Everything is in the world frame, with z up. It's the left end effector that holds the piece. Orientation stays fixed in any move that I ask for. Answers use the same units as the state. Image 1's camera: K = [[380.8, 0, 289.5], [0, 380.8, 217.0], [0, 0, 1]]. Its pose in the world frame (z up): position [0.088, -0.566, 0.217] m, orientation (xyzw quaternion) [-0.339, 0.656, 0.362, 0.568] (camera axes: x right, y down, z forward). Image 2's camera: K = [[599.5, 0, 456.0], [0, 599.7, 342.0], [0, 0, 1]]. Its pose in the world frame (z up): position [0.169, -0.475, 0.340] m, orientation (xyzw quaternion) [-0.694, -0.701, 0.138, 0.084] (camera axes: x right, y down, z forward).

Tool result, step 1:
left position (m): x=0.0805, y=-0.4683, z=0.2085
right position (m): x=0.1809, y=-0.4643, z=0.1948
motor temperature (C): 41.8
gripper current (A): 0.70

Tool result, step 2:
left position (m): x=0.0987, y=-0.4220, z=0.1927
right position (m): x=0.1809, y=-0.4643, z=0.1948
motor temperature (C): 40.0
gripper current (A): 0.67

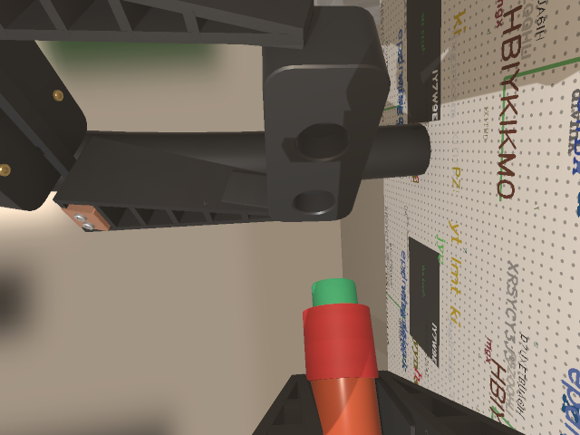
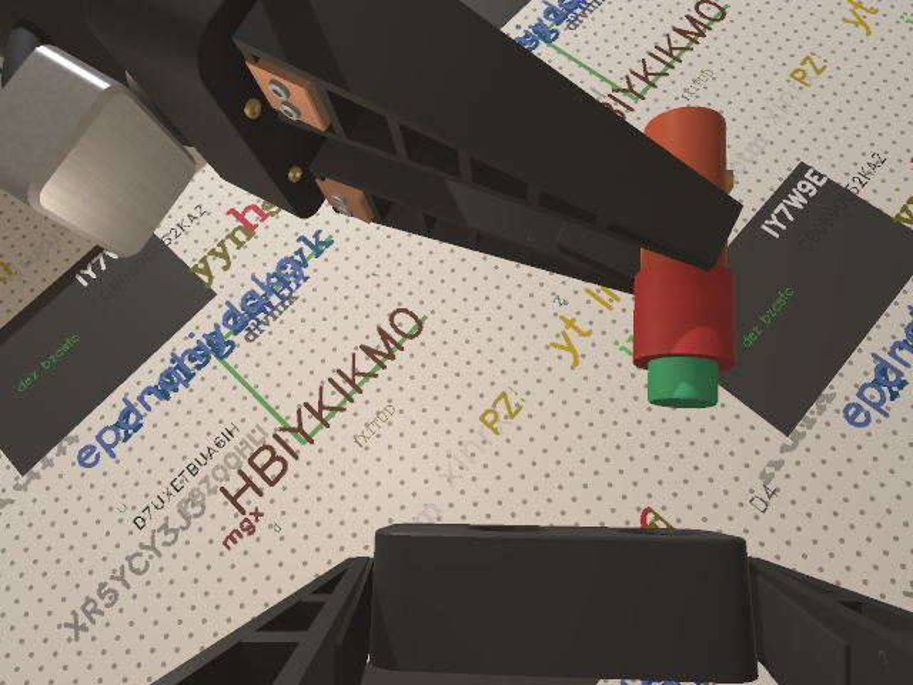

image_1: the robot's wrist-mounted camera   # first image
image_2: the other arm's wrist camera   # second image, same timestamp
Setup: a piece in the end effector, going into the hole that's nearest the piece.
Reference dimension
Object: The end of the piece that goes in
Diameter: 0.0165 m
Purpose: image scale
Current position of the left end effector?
x=0.0987, y=-0.4220, z=0.1927
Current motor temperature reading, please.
40.0 C
